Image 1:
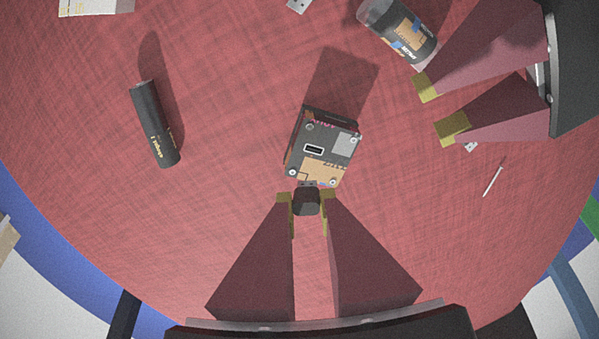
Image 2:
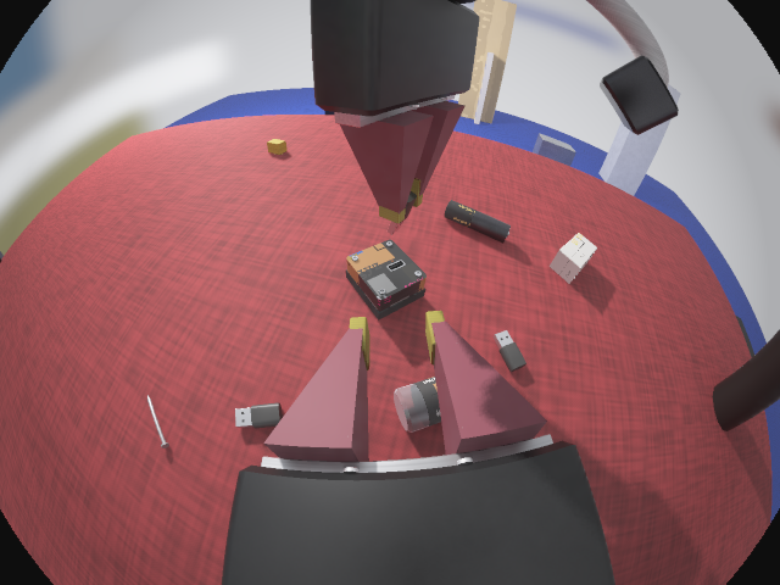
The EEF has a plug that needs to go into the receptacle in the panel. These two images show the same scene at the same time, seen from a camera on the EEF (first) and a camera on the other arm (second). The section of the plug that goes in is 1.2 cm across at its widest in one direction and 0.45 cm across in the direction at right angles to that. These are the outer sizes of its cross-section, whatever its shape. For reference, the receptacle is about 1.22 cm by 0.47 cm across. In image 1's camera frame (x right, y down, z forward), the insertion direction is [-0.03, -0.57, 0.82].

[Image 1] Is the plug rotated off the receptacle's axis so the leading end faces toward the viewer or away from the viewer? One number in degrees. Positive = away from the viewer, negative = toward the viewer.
13.5

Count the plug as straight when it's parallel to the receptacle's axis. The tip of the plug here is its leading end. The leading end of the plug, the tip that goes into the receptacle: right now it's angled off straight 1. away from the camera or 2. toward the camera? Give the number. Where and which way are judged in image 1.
1

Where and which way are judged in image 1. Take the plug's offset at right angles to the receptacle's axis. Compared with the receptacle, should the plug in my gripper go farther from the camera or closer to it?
It should go closer to the camera.

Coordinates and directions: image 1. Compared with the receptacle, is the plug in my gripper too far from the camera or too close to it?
It's too far from the camera.

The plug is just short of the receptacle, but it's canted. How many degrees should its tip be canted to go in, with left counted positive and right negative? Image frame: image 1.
+3.1°

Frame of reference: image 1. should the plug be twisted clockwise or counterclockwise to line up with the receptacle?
clockwise

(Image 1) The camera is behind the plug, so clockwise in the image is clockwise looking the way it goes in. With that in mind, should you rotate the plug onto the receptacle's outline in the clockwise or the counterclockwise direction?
Rotate it in the clockwise direction.
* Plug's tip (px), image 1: x=307, y=183
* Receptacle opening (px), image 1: x=313, y=149
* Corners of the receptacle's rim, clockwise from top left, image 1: x=306, y=144, x=323, y=149, x=320, y=154, x=304, y=150
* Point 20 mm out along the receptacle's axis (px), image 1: x=316, y=165
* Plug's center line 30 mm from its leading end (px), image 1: x=305, y=208
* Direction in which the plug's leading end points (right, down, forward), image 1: [0.06, -0.37, 0.93]
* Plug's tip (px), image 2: x=393, y=229
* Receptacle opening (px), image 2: x=396, y=265
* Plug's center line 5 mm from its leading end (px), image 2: x=396, y=224
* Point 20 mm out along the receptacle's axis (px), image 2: x=398, y=245
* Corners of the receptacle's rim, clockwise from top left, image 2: x=387, y=266, x=400, y=260, x=404, y=264, x=391, y=270
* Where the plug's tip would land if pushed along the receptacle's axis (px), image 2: x=391, y=256
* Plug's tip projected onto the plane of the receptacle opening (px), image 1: x=305, y=160
